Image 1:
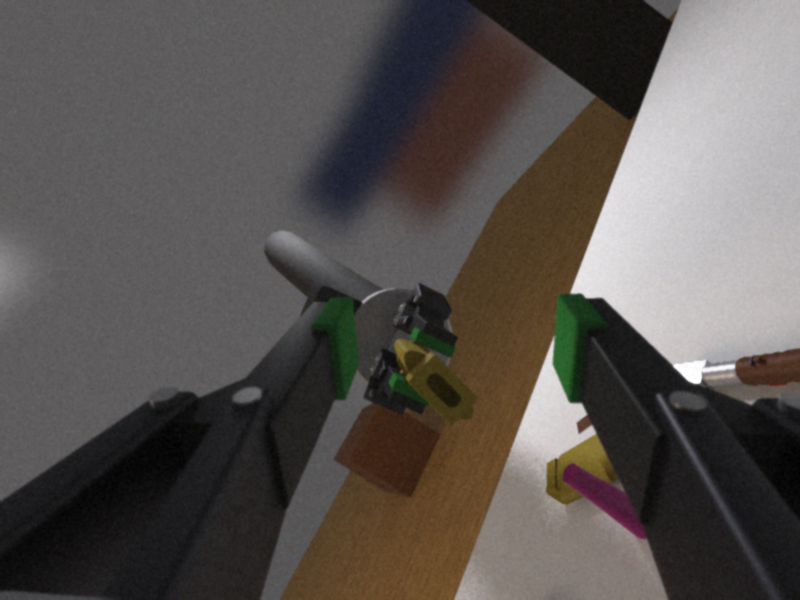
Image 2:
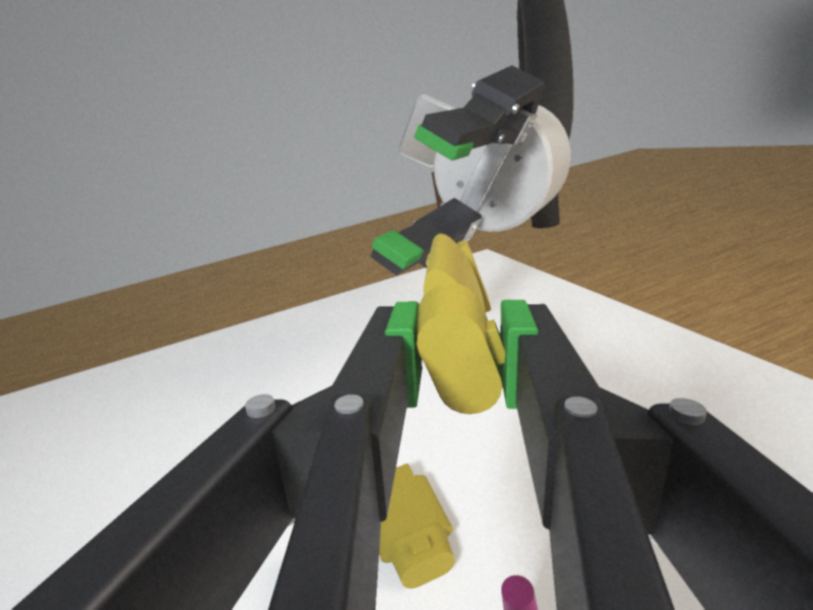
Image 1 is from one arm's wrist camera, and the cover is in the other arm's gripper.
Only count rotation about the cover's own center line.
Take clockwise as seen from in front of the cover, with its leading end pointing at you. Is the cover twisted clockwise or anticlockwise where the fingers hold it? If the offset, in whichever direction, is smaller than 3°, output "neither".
Clockwise
